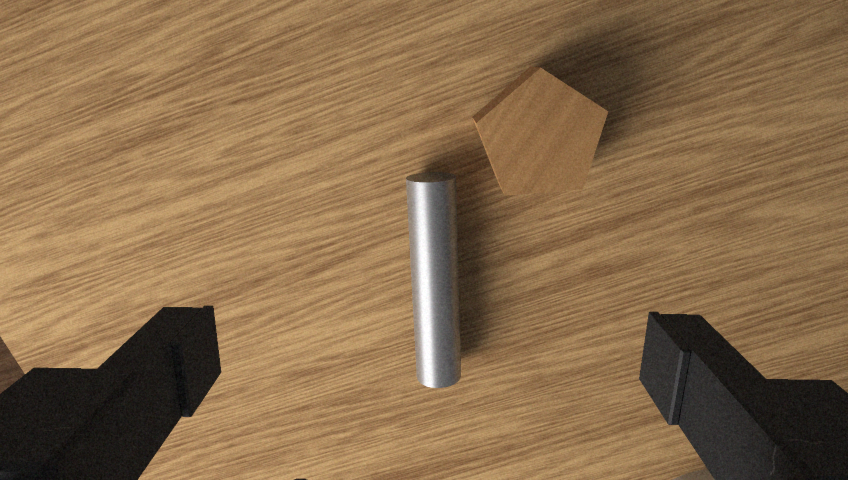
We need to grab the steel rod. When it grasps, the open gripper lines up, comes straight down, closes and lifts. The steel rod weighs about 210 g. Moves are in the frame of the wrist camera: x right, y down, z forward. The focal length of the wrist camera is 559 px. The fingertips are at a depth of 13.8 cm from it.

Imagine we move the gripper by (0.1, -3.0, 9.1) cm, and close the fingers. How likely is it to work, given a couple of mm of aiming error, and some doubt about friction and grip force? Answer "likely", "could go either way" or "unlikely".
likely

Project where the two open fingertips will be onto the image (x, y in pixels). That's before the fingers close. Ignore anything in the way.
(302, 227) and (558, 230)

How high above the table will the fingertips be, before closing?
0.8 cm
